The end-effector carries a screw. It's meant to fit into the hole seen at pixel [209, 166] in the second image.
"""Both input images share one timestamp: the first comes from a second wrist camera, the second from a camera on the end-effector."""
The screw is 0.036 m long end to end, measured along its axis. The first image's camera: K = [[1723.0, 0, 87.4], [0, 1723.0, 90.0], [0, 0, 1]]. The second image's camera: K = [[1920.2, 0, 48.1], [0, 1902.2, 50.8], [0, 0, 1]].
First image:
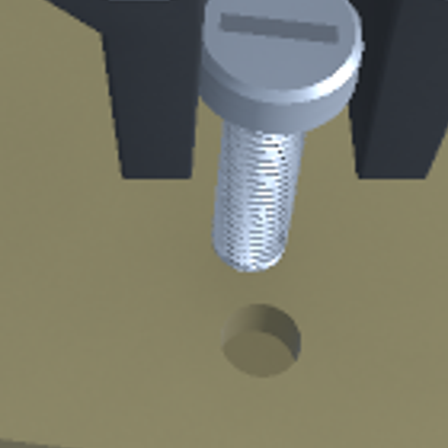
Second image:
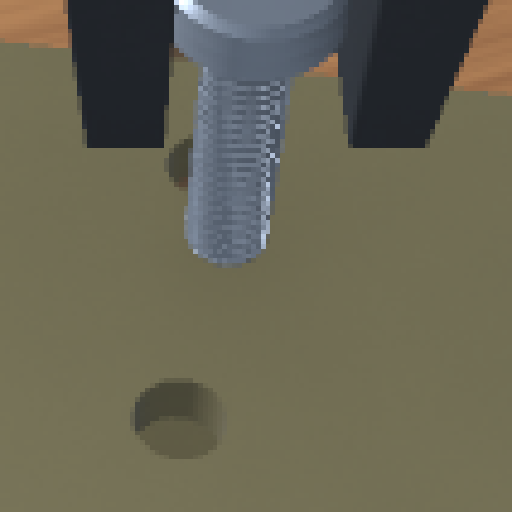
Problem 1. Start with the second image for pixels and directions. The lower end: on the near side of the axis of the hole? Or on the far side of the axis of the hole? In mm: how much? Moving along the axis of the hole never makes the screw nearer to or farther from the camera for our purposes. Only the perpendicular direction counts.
10.1 mm to the near side
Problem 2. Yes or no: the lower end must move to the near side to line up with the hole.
No
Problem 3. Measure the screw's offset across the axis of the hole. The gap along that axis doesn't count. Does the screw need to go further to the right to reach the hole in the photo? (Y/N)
N
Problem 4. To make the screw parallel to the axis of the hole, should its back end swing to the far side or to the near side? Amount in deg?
1.4 degrees to the far side
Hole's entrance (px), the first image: (260, 340)
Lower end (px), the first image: (248, 240)
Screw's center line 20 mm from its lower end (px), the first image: (263, 133)
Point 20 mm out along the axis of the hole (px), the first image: (278, 244)
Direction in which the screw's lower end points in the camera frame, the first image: [0.00, 0.59, 0.81]
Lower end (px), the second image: (226, 234)
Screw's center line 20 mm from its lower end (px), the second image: (243, 96)
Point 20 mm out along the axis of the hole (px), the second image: (222, 26)
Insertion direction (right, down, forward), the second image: [0.00, 0.69, 0.73]
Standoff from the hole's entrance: 2.4 mm
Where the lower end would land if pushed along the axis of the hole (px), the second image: (224, 249)
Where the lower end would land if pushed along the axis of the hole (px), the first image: (246, 251)
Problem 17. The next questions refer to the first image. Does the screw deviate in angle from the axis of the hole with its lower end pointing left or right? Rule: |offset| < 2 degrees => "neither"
neither
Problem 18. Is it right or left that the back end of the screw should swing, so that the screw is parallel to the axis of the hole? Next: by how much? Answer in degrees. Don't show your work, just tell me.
0.4 degrees right
